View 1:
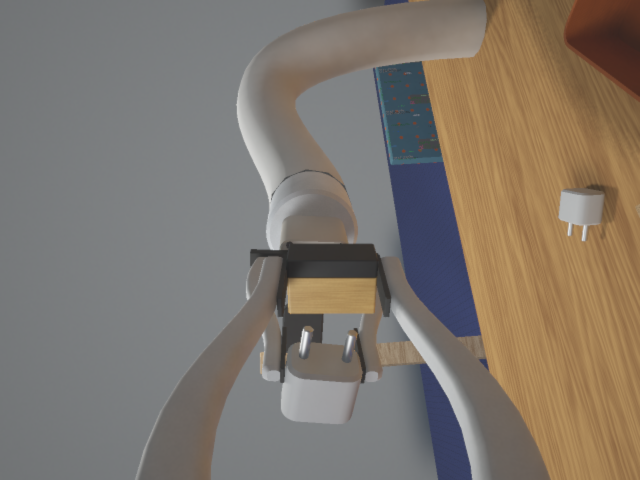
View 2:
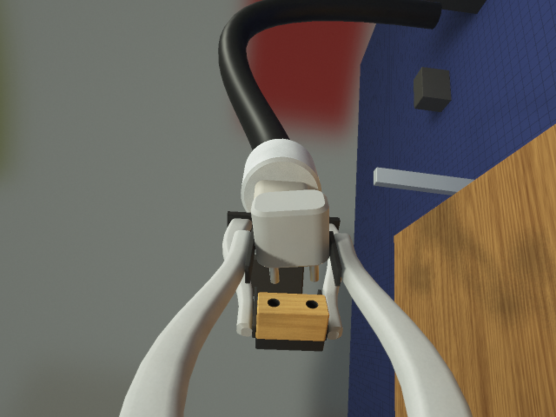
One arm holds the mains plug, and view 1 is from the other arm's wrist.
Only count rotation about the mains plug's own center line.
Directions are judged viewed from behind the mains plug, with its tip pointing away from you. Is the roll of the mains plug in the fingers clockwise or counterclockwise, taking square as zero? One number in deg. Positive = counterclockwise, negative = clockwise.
0

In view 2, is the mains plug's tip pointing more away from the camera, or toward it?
Away
